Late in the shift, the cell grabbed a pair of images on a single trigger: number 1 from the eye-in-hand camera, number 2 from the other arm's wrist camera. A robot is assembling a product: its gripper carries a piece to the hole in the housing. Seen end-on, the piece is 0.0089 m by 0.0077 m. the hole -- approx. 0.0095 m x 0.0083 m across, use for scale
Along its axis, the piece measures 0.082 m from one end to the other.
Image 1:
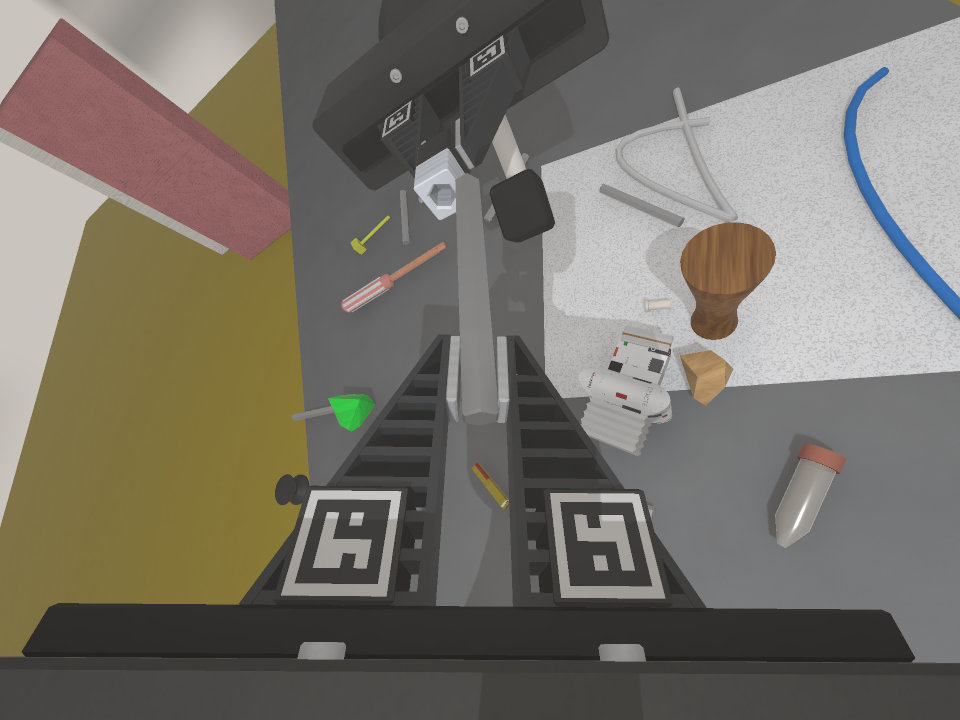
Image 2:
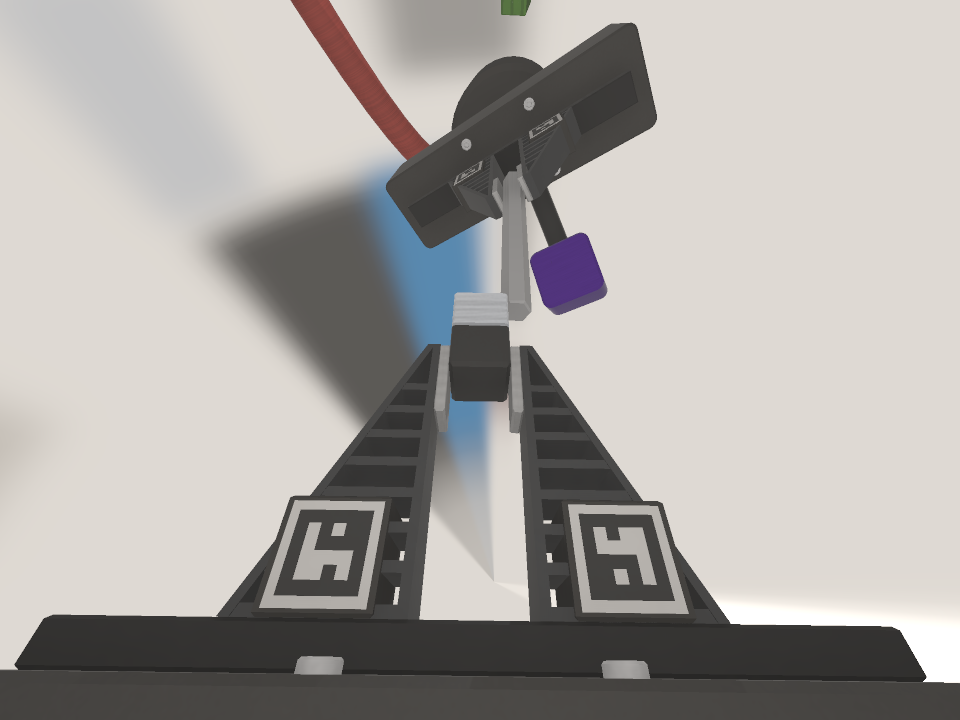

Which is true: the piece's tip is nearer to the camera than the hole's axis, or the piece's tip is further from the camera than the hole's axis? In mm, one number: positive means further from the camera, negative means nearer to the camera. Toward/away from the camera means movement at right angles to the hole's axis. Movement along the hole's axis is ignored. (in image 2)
0.9

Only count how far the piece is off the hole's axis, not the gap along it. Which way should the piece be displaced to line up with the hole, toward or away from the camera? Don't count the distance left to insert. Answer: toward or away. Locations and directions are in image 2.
toward

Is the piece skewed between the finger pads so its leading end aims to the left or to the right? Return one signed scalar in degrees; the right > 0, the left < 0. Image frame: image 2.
-3.7

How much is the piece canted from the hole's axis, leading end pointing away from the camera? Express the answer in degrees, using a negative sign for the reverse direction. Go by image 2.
-0.2

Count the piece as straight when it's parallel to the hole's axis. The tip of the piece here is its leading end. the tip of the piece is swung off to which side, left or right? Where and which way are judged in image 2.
left

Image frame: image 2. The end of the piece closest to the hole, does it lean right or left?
It leans left.
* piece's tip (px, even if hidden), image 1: [467, 184]
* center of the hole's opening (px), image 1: [442, 196]
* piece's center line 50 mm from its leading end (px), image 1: [473, 302]
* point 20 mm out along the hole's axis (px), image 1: [441, 237]
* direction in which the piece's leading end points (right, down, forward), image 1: [-0.06, -0.85, 0.52]
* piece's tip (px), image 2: [516, 312]
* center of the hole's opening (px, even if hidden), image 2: [480, 313]
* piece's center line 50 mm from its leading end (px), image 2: [514, 220]
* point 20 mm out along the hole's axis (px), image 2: [481, 270]
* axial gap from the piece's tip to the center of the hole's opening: 1.2 mm
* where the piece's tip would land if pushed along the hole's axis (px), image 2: [516, 315]
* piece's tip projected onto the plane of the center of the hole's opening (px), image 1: [467, 182]

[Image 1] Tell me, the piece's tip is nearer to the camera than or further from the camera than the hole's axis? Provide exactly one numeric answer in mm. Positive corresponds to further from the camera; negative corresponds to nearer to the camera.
-5.9

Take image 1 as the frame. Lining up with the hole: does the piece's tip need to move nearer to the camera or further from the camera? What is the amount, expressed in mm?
further, 5.9 mm

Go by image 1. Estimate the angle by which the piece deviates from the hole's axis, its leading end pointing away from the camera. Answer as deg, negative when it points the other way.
1.2

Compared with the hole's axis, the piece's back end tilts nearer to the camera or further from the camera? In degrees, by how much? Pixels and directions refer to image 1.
nearer, 1.2 degrees
